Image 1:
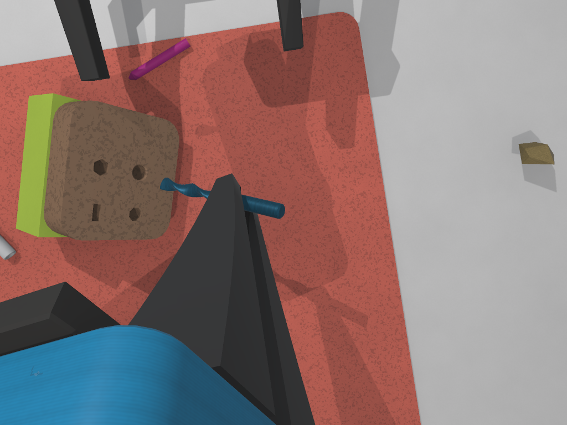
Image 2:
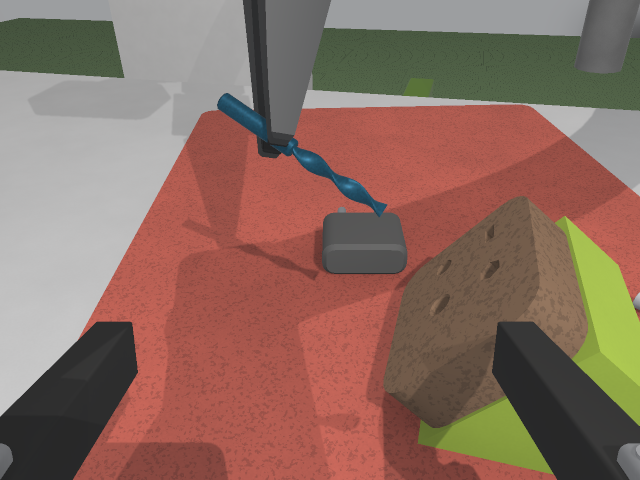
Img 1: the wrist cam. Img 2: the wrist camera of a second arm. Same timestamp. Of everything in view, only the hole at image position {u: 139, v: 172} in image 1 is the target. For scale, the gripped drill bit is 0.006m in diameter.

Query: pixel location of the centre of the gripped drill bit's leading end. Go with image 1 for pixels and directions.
[163, 183]
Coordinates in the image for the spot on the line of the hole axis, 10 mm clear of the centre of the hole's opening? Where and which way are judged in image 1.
[151, 173]
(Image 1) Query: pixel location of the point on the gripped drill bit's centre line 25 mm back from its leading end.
[206, 193]
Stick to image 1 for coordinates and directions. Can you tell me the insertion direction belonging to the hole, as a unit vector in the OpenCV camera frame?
[-0.79, -0.12, 0.60]
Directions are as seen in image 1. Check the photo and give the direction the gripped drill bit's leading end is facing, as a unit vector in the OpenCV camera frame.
[-0.87, -0.21, 0.46]
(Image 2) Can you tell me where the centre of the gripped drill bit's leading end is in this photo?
[383, 211]
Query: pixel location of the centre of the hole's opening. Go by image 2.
[439, 304]
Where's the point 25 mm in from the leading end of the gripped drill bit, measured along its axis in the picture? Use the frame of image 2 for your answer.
[318, 166]
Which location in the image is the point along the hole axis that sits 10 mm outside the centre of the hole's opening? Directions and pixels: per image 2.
[417, 286]
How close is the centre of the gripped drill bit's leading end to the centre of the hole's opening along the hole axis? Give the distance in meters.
0.0355 m
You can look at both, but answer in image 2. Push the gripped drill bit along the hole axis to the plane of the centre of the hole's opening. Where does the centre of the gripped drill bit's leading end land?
[464, 281]
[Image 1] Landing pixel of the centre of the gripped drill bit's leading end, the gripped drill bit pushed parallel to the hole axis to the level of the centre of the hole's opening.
[120, 177]
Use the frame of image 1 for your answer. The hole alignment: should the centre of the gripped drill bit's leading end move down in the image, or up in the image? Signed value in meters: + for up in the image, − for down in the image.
0.0038
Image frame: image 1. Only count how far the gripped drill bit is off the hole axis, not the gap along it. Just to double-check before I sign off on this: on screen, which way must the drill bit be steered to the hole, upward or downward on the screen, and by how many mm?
Upward, 3.8 mm
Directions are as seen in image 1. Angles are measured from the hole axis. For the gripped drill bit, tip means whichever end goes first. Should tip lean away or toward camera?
away
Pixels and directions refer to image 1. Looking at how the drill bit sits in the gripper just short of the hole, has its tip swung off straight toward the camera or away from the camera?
Its tip has swung 10° toward the camera.
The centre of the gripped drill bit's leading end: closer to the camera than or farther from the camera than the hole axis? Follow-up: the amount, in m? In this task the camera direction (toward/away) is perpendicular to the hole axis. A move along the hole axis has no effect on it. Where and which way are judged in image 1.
0.0107 m closer
